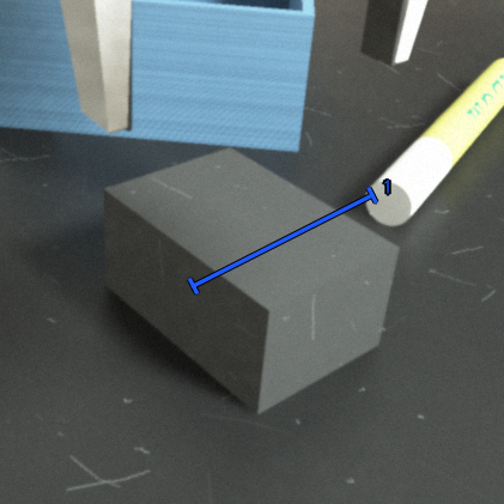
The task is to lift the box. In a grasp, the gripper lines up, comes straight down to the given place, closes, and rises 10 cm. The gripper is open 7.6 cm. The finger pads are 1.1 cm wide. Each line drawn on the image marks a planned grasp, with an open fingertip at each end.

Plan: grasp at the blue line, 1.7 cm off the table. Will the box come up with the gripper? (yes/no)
no
